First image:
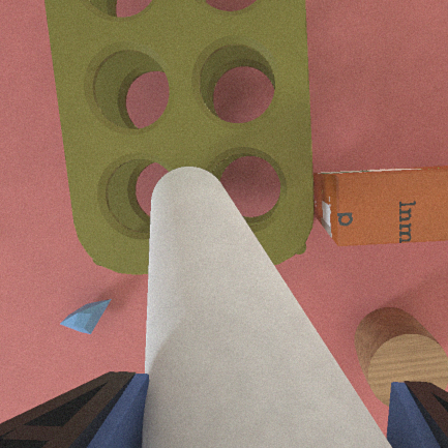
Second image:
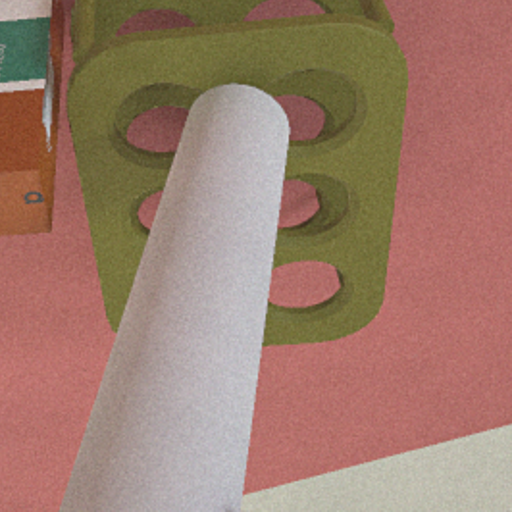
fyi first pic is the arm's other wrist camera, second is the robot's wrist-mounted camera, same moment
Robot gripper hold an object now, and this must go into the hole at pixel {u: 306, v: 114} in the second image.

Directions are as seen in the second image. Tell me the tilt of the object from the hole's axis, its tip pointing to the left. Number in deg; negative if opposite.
-11
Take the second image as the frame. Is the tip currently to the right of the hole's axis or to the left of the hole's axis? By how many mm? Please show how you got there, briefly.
Tip at [238, 125], hole at [306, 114]
Gap along the axis ≈ 4.5 mm
Pushed straight in, it lands at [235, 112]
Its miss has a component of 68.8 px to the left
Scale that way ≈ 4.42 px/mm
Offset = 68.8 / 4.42 = 15.6 mm
Answer: Left, 15.6 mm
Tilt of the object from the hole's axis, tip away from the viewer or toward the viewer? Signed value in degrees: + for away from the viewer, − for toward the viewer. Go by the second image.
+13
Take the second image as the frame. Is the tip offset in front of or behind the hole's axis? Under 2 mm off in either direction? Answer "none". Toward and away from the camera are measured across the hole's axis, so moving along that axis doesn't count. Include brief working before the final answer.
The second image: tip at [238, 125], hole at [306, 114]
The first image: tip at [189, 203], hole at [140, 196]
Let g be the gap along the axis, d the offset away from the second image's camera, and s the offset to the right in the second image
s ≈ -15.6 mm
In the second image it looks -1.3 mm out along the axis: 0.68 g + 0.73 d + 0.04 s = -1.3
In the first image it looks 4.8 mm across the axis (down is positive): -1.0 d + 0.02 s = 4.8
Solving: g = 4.5 mm, d = -5.1 mm
Answer: In front
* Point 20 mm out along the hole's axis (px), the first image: [119, 201]
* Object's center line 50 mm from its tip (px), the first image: [205, 259]
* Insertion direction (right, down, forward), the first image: [-0.01, -0.17, 0.99]
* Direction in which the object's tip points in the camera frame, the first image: [-0.25, -0.33, 0.91]
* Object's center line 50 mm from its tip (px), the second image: [204, 274]
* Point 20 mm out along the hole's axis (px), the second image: [324, 176]
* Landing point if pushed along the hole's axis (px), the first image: [192, 201]
